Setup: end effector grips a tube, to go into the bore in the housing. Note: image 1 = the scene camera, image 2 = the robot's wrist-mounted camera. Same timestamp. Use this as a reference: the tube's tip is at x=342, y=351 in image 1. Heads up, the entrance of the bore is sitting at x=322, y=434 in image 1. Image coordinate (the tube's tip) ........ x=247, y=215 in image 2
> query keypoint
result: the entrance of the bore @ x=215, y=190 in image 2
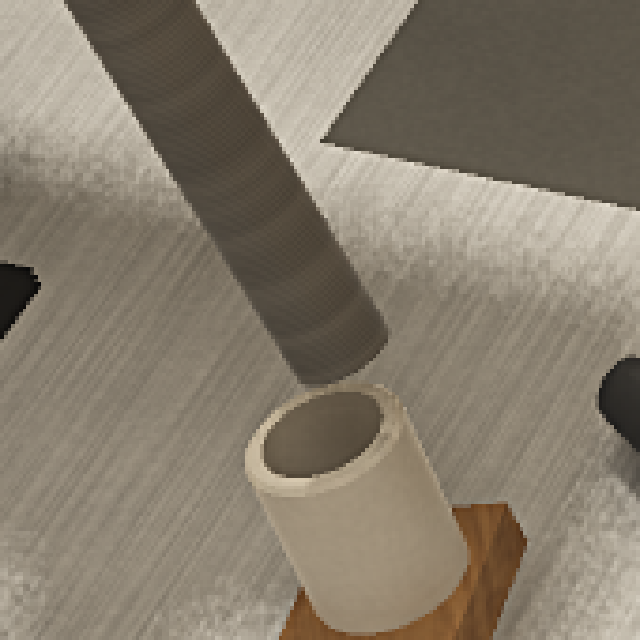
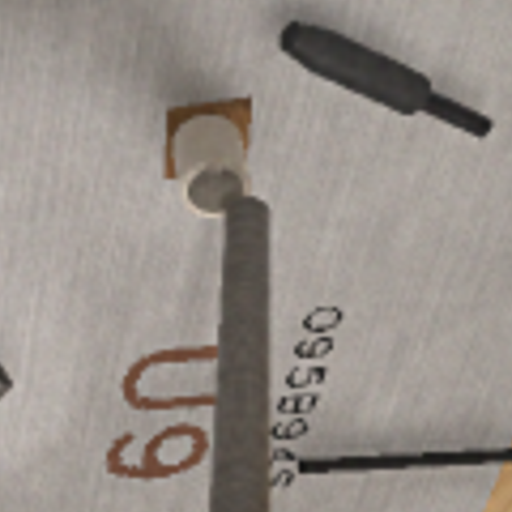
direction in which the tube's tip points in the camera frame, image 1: [0.41, 0.71, 0.57]
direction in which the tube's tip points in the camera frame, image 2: [0.14, -0.51, 0.85]
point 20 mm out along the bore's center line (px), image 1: x=210, y=204
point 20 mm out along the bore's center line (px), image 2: x=230, y=269

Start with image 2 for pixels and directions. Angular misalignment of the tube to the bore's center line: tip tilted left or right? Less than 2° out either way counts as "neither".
right

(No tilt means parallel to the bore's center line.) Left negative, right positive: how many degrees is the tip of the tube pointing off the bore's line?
7°
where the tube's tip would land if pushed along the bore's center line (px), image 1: x=378, y=428

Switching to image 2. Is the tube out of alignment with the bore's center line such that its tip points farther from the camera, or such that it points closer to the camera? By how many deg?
farther, 5°
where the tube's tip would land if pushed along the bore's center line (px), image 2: x=242, y=189
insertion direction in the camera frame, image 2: [0.00, -0.55, 0.83]
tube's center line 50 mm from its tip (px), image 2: x=241, y=436
